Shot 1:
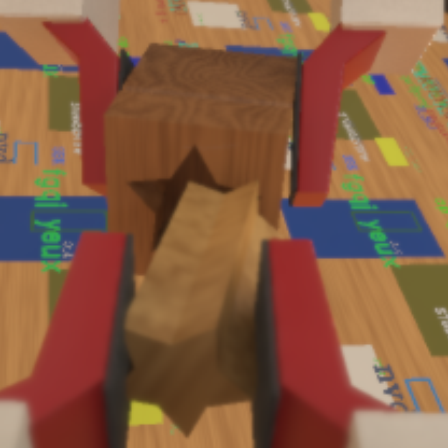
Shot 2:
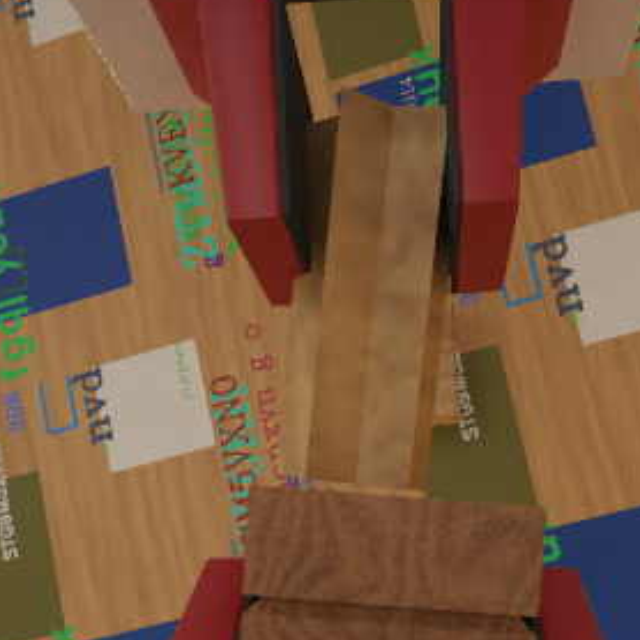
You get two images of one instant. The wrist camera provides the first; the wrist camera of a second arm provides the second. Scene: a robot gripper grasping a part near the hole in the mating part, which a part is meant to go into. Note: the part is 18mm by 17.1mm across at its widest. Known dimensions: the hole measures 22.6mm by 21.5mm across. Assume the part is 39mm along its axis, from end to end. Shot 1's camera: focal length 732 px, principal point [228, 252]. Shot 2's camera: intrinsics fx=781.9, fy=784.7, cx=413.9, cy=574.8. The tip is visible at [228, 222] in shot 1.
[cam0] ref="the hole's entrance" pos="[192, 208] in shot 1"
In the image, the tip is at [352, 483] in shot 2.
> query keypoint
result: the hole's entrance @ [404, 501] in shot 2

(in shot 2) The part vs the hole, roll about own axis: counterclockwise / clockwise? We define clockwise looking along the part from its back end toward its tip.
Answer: clockwise
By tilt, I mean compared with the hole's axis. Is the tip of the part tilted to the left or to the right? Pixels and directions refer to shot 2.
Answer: The tip is tilted to the left.
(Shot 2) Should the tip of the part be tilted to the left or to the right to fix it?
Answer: The tip should be tilted to the right.
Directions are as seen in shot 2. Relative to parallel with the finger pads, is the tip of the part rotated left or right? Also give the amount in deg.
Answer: left, 9.9°
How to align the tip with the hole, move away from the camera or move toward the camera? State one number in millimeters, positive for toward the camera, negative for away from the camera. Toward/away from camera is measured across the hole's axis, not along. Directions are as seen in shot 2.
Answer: 1.4
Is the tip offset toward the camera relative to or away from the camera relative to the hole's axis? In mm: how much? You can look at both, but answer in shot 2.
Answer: away, 1.4 mm
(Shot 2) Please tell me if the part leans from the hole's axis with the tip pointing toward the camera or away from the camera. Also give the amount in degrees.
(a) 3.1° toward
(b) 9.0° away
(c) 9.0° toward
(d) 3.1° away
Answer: d
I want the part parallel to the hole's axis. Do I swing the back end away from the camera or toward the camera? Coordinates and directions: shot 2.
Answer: away
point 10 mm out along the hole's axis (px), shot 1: [182, 241]
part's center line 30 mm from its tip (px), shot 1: [192, 332]
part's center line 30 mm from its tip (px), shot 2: [380, 216]
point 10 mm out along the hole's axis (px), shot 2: [411, 413]
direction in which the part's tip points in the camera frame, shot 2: [-0.11, 0.99, 0.12]
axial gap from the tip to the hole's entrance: 1.6 mm
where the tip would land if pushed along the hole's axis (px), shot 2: [351, 497]
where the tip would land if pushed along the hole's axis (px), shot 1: [229, 217]
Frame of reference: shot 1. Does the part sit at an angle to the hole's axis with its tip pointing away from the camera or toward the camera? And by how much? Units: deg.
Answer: away, 2.5°
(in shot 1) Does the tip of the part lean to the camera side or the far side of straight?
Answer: It leans to the far side, by 2.5°.
